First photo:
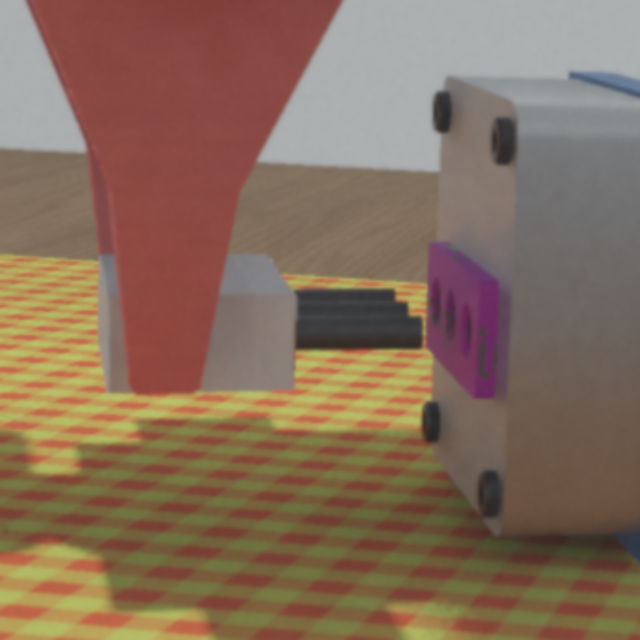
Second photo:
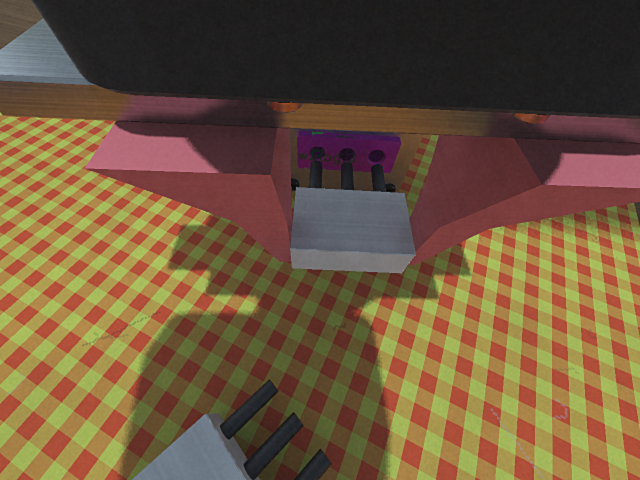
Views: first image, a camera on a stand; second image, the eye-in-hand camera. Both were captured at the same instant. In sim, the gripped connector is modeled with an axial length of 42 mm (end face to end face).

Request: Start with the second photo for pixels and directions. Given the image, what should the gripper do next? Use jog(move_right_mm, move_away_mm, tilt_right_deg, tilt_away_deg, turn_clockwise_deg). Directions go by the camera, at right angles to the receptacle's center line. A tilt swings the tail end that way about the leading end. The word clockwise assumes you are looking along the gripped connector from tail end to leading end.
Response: jog(0.3, -0.2, 0, -1, 0)
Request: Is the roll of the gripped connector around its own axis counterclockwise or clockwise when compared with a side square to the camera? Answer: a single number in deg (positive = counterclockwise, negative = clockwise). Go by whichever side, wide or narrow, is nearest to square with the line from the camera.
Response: -9
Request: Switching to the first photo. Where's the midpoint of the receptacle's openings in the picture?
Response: (450, 316)
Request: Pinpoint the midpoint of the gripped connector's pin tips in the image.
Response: (407, 317)
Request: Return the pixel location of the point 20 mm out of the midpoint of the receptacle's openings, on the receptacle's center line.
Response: (310, 316)
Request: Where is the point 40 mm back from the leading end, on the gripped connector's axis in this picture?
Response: (119, 320)
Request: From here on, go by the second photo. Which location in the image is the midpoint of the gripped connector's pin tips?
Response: (346, 166)
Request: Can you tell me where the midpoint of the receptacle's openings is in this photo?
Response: (346, 155)
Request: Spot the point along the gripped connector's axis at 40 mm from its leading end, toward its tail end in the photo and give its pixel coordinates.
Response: (350, 256)
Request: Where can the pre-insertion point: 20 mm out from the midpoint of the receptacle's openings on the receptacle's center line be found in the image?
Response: (348, 192)
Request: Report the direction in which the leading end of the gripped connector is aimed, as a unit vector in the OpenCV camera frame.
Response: [0.03, -0.85, 0.52]
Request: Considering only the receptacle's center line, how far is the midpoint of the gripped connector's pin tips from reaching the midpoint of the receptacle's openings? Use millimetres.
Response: 6.2 mm
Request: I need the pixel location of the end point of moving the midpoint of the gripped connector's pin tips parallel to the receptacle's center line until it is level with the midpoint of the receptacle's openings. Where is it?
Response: (346, 156)
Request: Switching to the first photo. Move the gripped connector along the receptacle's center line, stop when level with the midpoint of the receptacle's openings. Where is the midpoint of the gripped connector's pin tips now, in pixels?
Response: (450, 317)
